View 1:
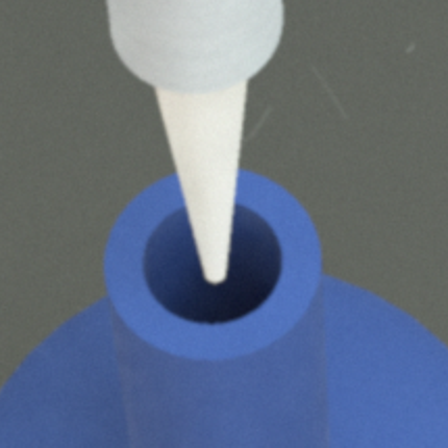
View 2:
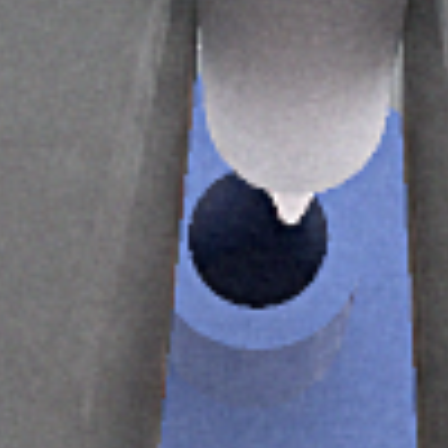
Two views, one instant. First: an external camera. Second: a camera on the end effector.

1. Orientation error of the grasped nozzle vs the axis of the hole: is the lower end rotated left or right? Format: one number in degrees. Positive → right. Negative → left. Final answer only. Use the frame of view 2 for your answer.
1

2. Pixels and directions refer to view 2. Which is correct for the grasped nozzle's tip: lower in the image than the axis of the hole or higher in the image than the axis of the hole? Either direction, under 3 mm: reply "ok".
ok
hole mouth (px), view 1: [212, 261]
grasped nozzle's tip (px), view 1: [215, 273]
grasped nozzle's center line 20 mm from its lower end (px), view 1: [206, 152]
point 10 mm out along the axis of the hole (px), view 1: [207, 205]
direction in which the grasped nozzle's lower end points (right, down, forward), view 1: [0.03, 0.59, 0.81]
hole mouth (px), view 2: [258, 236]
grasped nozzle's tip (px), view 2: [290, 213]
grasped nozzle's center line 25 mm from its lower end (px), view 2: [294, 148]
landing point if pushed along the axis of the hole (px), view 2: [289, 221]
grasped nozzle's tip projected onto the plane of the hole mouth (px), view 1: [217, 292]
